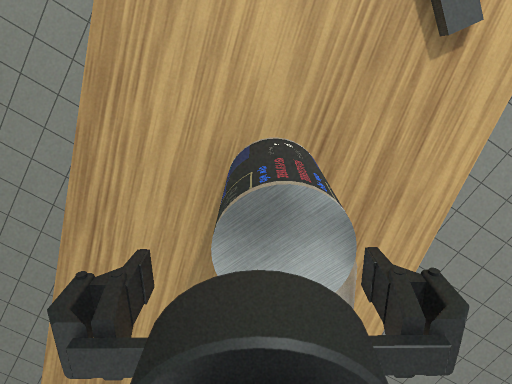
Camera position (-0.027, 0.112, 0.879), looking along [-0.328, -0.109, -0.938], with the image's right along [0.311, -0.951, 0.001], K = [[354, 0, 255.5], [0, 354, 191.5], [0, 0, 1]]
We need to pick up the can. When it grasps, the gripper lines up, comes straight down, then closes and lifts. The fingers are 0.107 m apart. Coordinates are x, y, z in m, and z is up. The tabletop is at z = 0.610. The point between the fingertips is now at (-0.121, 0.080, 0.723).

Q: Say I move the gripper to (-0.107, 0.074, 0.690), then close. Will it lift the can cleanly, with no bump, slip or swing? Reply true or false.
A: true

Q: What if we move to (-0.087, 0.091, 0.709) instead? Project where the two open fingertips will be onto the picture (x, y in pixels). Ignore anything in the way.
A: (152, 194) and (361, 192)

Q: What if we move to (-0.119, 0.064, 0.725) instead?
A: (183, 276) and (394, 274)

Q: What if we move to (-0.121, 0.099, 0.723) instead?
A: (116, 258) and (329, 256)

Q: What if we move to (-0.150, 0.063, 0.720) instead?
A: (173, 318) and (368, 316)
